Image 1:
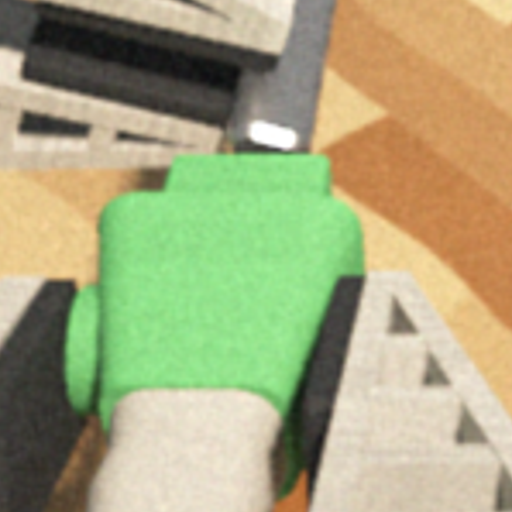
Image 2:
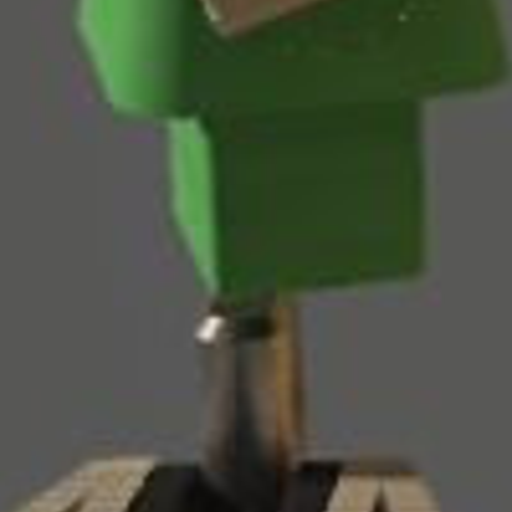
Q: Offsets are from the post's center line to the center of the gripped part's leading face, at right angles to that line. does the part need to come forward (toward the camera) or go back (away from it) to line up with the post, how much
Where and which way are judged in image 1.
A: forward, 3 mm
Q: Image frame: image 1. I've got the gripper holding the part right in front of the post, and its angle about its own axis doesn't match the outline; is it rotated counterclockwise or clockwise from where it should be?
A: It's rotated 19° counterclockwise from where it should be.
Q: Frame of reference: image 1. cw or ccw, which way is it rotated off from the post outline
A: ccw
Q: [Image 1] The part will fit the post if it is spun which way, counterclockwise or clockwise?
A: clockwise
